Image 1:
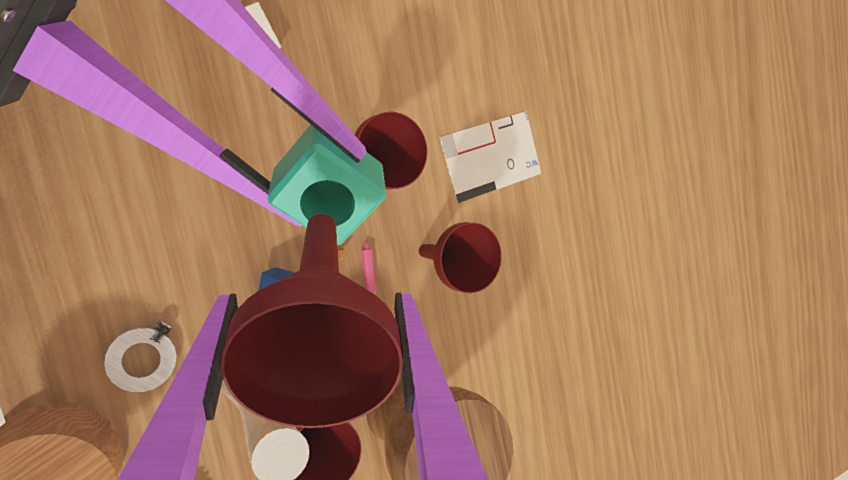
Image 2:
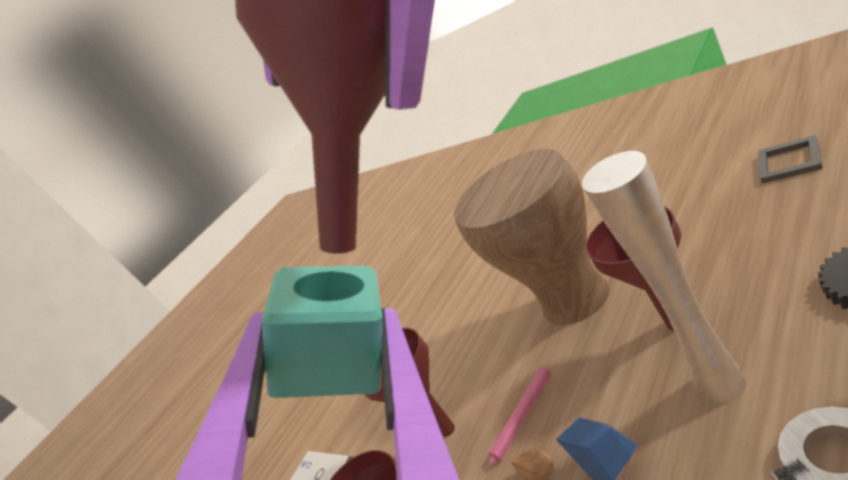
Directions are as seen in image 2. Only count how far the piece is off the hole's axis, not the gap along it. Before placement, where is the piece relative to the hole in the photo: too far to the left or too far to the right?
It's too far to the right.
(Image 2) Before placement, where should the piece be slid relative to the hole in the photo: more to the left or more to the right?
It should be slid more to the left.
